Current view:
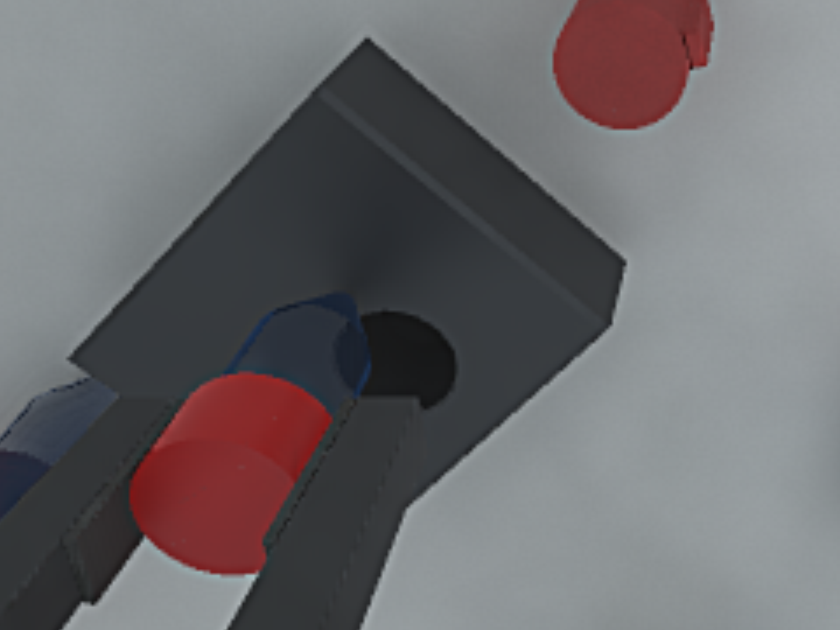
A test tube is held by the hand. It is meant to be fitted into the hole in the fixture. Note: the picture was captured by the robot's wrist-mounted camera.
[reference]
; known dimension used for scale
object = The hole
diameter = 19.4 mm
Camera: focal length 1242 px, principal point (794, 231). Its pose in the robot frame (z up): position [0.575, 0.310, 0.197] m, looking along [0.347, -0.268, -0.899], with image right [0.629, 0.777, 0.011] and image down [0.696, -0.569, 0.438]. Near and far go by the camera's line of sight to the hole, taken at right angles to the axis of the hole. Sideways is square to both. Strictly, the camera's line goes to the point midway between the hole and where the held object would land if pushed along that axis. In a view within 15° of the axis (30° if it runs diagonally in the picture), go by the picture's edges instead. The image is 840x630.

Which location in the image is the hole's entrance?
(395, 365)
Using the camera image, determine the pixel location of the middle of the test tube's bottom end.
(341, 303)
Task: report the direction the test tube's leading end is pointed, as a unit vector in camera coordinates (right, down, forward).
[-0.03, -0.44, 0.90]
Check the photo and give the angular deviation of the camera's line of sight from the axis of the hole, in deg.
36 degrees
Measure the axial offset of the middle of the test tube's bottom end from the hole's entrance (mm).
2.2 mm
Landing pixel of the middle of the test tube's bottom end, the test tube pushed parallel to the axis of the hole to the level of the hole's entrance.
(346, 296)
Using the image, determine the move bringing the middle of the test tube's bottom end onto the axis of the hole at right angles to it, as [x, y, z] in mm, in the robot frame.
[13.8, -3.4, 0.0]
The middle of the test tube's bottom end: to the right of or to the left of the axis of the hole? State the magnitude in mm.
left, 12.0 mm
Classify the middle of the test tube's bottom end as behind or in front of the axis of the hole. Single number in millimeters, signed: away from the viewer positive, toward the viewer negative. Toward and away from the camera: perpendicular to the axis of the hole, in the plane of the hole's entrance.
-7.5
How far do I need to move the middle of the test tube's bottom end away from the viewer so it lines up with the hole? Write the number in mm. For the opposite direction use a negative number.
+7.5
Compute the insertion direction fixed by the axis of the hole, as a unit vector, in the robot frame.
[0.00, 0.00, -1.00]
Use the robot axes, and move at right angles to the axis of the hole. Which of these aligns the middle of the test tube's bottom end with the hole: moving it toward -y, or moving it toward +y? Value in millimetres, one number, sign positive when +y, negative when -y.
-3.4
